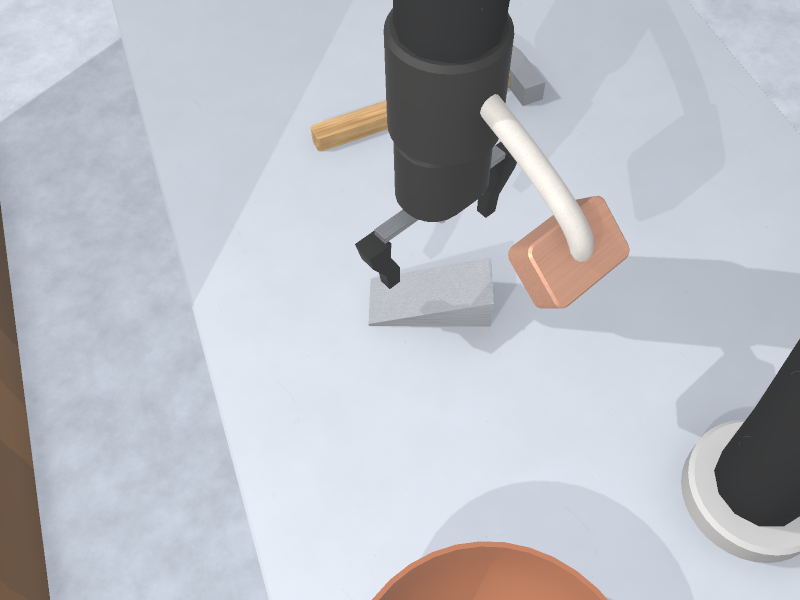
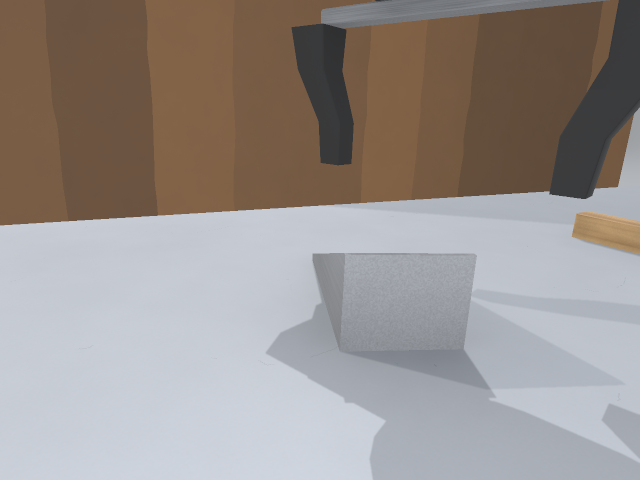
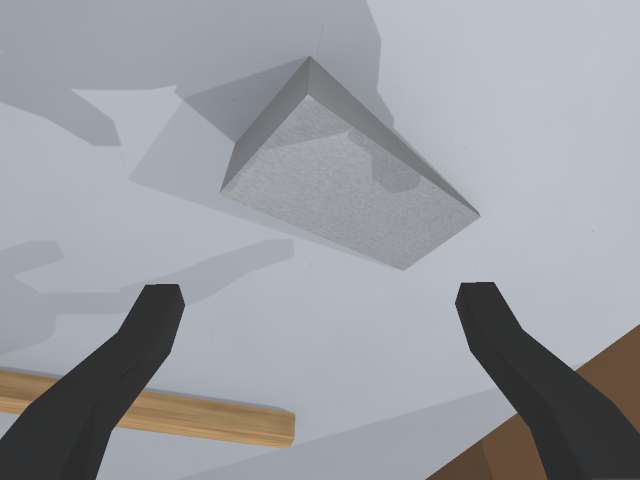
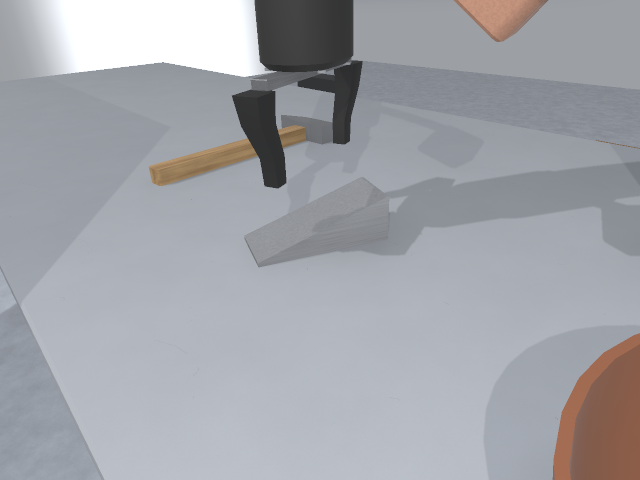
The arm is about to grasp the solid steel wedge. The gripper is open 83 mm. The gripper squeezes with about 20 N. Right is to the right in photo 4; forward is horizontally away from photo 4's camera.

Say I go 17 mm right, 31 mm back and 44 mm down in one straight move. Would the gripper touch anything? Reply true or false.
true
